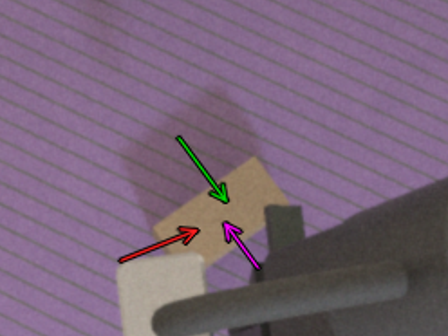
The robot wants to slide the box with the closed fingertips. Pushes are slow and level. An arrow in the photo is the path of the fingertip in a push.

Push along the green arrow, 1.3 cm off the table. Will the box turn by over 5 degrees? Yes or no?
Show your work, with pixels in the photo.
The push goes from (178, 137) to (225, 200).
In the photo, it goes mostly down.
The center of mass is at (219, 220).
The push's line passes right of the center of mass.
Pushing down, right of the center of mass, turns it clockwise.
Answer: Yes
